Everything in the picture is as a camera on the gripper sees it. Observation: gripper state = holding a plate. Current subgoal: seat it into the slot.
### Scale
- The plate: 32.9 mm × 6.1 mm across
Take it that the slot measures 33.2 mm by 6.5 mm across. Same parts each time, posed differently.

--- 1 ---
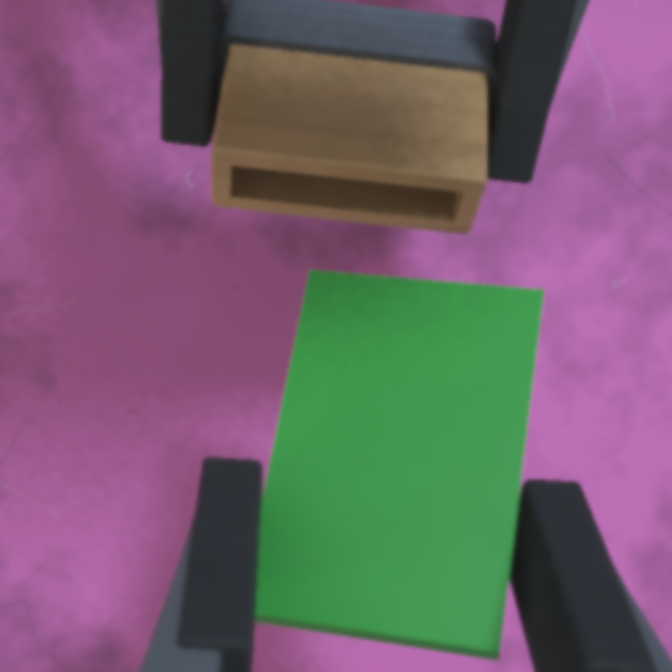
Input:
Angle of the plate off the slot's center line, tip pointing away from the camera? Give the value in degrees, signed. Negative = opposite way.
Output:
-9
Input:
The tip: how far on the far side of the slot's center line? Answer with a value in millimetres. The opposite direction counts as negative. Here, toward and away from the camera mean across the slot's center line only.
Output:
5.5
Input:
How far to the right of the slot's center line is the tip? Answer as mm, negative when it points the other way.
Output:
12.2
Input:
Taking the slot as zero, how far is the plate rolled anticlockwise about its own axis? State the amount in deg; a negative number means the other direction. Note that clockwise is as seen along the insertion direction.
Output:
12
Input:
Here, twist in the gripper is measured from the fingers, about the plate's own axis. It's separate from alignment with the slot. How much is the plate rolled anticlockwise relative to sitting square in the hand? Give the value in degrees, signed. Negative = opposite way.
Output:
13
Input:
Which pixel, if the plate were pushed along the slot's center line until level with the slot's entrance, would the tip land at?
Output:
(427, 224)
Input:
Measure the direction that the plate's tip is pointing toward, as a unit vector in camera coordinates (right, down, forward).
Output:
[0.18, -0.93, 0.32]
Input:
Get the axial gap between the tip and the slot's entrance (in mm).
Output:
12.1 mm

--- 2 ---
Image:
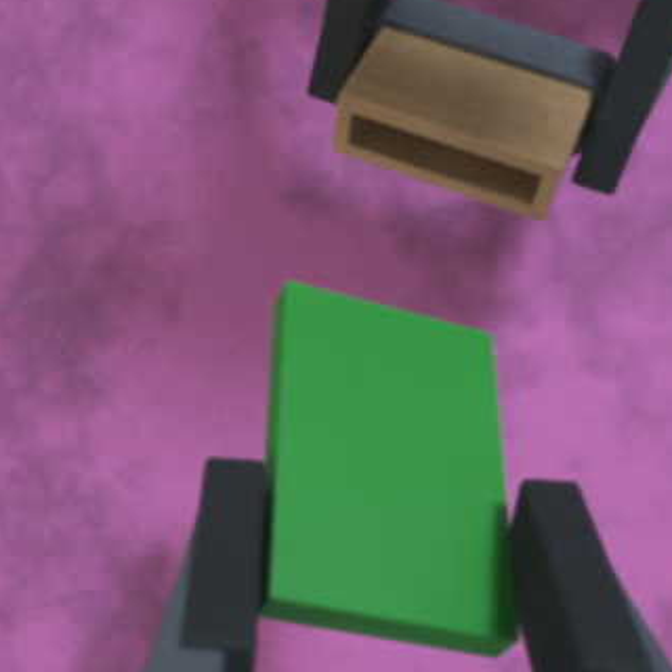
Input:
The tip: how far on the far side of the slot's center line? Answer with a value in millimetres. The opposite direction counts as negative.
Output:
2.0
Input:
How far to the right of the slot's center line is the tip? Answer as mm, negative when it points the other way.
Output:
3.3
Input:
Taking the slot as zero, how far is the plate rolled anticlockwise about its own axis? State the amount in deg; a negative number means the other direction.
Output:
-15
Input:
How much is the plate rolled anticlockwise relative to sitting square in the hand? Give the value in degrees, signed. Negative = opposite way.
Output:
-15
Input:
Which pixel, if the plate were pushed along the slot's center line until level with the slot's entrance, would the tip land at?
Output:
(455, 177)
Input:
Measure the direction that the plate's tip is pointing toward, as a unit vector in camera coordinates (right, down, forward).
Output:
[0.03, -0.84, 0.55]
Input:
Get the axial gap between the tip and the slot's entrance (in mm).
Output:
35.2 mm

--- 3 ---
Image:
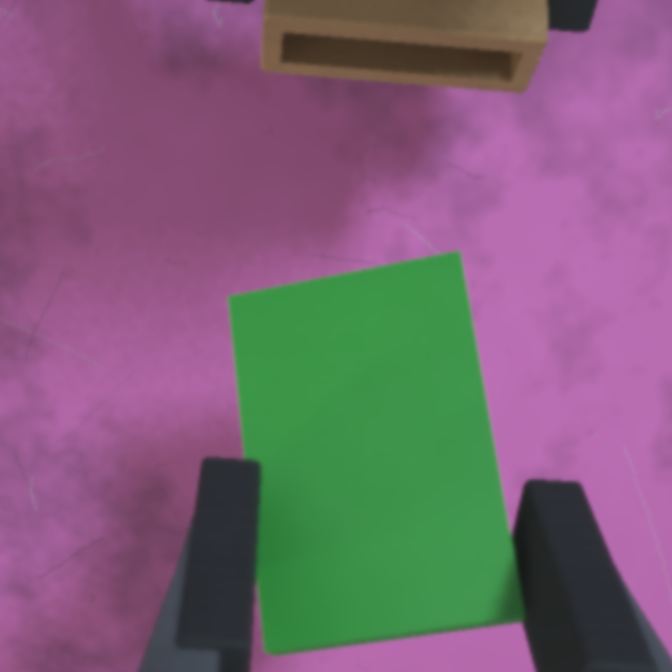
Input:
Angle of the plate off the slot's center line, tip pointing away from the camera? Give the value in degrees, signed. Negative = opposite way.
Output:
0
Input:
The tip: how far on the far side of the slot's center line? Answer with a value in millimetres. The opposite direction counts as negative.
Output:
9.9
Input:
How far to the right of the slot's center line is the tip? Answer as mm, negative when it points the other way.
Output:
-6.5
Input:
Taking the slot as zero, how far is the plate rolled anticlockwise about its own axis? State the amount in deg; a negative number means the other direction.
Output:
15
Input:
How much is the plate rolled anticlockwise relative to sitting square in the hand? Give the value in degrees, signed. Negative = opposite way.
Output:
15
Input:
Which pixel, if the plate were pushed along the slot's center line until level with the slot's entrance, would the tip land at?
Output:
(353, 100)
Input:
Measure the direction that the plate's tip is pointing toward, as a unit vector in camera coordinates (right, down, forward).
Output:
[-0.11, -0.95, 0.29]
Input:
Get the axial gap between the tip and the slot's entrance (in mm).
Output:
29.7 mm

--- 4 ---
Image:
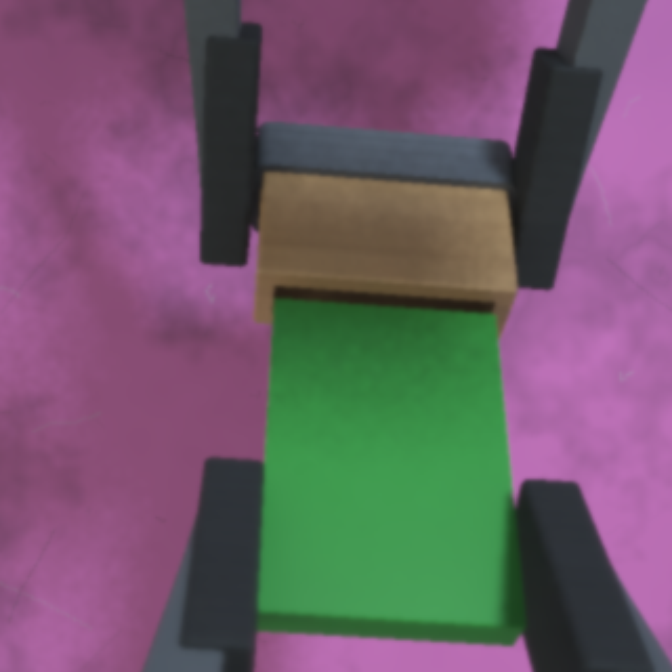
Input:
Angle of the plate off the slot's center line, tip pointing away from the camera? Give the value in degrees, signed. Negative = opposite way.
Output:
0
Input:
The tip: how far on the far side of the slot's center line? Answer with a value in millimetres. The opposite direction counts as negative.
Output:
0.0
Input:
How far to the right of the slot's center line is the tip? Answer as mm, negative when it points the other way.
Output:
0.0
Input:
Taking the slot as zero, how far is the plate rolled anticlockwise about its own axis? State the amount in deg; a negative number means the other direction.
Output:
0
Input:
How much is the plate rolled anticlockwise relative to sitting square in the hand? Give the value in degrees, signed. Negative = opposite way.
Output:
0
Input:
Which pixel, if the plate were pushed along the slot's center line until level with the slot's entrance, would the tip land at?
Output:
(382, 307)
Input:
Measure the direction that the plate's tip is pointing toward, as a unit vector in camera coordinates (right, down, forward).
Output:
[0.03, -0.84, 0.55]
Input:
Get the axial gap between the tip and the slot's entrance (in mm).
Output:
2.3 mm

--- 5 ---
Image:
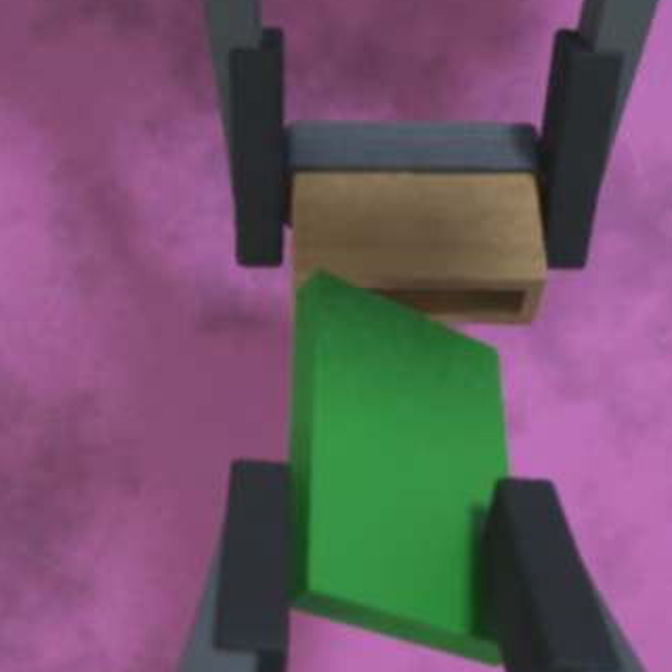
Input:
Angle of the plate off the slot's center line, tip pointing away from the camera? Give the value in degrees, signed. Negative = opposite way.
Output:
4
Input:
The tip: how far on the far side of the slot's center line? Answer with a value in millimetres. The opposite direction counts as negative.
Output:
-3.0
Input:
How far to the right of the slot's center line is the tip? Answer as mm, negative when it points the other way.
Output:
-2.5
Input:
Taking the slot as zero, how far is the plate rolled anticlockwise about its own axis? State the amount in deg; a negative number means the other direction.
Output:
-31
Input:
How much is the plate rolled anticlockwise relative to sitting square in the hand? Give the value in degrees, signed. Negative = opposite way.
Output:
-27
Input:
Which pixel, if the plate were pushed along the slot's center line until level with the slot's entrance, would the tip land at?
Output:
(398, 290)
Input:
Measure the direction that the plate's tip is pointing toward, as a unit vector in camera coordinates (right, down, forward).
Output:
[0.03, -0.84, 0.55]
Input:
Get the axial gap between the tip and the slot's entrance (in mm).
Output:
5.7 mm

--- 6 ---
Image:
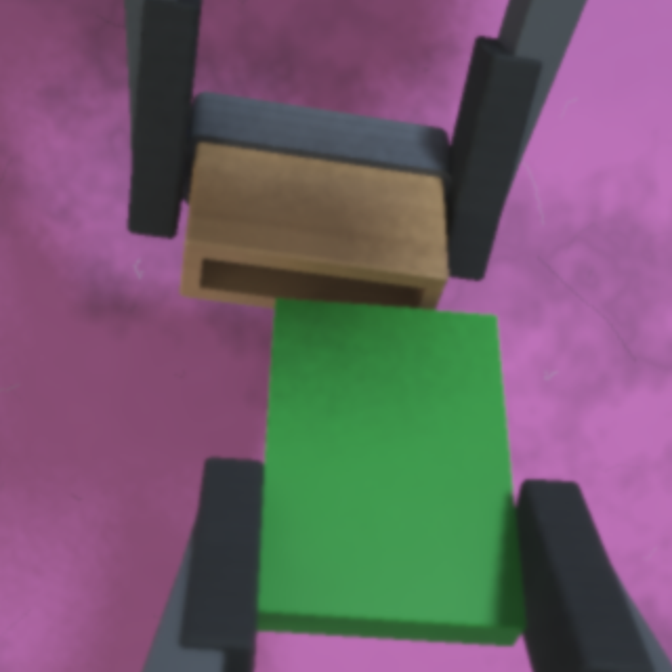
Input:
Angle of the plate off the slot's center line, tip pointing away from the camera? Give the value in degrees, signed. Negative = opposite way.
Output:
0
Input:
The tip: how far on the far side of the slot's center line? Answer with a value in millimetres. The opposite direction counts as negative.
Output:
3.8
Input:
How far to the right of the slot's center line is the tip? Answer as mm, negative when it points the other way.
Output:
10.7
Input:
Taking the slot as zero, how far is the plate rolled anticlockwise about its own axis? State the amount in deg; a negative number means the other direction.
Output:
5
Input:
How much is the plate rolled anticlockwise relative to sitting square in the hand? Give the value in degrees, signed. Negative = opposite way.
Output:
0
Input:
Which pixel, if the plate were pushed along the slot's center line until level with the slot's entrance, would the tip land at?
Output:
(383, 305)
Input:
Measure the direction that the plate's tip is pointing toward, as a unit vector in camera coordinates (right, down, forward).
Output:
[0.03, -0.84, 0.55]
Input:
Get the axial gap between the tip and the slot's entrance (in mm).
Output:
2.7 mm

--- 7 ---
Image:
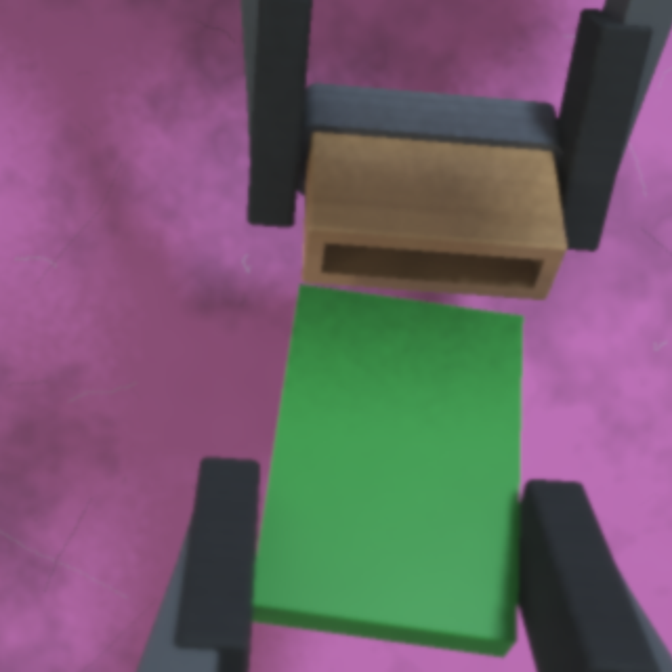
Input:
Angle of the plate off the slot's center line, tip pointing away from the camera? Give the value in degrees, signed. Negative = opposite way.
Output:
-3
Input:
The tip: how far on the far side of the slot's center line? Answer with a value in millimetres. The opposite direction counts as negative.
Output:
0.2
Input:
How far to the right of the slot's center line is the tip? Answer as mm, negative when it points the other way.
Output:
-3.7
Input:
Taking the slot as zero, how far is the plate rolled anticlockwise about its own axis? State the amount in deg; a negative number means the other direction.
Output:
0
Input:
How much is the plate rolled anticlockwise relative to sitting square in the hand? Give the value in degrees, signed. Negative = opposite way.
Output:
0
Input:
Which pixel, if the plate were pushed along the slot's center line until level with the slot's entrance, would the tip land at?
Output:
(406, 268)
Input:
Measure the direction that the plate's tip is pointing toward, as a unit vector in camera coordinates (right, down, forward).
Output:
[0.12, -0.86, 0.49]
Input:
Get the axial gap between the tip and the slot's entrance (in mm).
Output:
8.6 mm

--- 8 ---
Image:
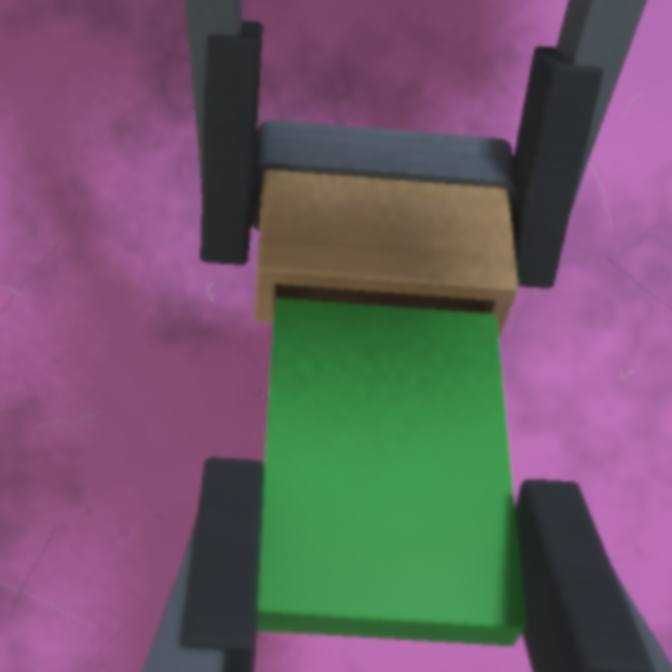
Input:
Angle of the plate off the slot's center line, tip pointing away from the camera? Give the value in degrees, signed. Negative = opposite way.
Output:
0
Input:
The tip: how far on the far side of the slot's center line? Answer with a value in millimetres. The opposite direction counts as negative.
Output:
0.0
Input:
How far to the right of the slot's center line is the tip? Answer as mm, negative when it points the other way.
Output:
0.0
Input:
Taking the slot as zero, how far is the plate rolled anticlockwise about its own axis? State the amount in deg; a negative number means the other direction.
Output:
0
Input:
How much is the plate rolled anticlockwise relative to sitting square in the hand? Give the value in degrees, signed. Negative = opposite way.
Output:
0
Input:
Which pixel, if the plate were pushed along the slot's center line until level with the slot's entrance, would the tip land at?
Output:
(383, 306)
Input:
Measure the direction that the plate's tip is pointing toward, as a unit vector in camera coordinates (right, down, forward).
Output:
[0.03, -0.84, 0.55]
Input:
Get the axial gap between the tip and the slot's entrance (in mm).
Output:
2.6 mm
